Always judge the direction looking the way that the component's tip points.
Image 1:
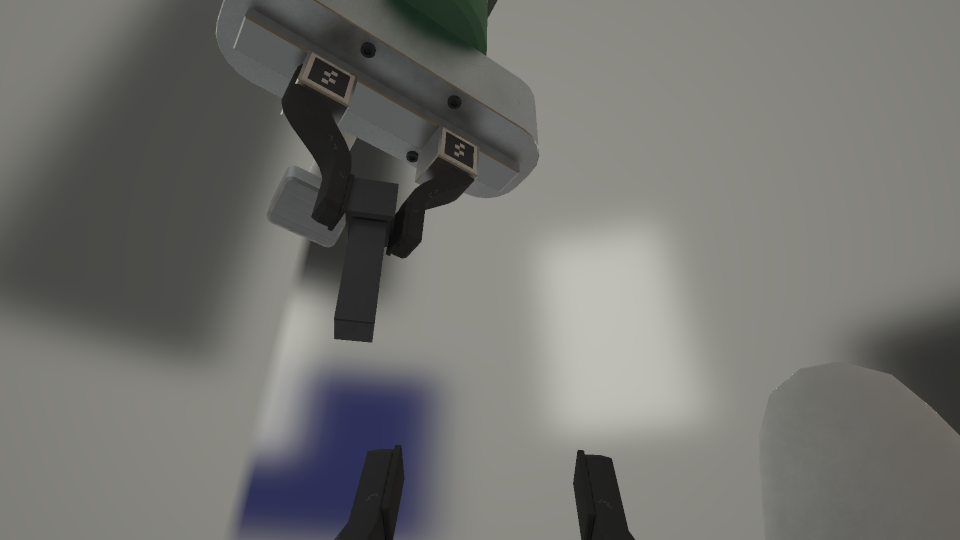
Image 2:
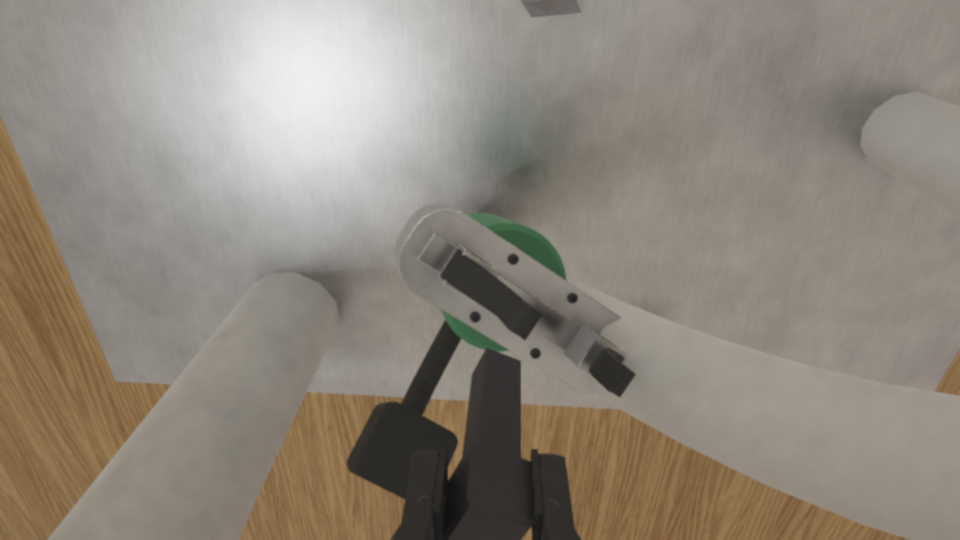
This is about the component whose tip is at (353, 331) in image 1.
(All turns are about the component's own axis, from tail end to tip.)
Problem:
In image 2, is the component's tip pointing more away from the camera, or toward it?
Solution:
Away
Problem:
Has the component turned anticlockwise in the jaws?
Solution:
No
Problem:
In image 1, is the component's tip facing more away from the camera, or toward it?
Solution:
Toward
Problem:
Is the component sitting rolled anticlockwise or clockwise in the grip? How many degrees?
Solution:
23° clockwise
